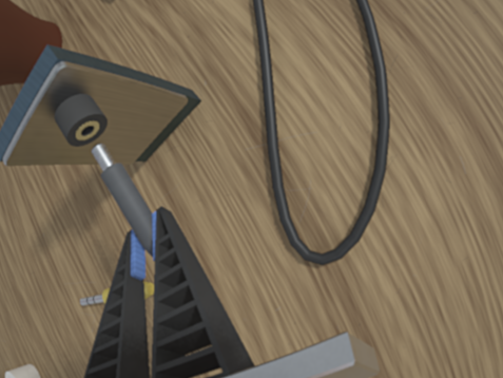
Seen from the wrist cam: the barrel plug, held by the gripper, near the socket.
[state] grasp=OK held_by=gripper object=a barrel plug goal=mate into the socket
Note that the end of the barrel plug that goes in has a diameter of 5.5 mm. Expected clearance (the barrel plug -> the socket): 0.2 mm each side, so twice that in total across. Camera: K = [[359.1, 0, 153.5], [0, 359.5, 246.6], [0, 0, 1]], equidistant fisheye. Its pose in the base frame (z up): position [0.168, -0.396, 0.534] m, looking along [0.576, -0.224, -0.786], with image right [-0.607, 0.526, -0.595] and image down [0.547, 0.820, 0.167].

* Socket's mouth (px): (87, 130)
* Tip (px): (97, 146)
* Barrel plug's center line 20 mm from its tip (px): (123, 190)
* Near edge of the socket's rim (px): (85, 127)
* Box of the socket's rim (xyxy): [80, 125, 94, 136]
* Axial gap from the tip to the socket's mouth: 9.0 mm
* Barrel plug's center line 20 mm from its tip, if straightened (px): (123, 187)
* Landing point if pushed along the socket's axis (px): (86, 130)

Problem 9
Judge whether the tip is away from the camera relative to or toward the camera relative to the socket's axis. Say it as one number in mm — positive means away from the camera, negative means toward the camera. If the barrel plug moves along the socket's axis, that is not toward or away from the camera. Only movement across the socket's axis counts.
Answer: -0.8

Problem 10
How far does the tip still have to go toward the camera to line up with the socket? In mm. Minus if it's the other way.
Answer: -0.8

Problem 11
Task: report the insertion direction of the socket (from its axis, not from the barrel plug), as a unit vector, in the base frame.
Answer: [0.00, -1.00, 0.00]

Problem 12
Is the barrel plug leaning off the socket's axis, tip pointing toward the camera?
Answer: Yes

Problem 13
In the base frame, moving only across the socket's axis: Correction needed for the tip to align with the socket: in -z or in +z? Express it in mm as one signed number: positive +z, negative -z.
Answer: -0.8

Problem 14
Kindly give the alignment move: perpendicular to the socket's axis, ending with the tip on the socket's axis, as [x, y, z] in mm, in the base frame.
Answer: [0.2, 0.0, -0.8]
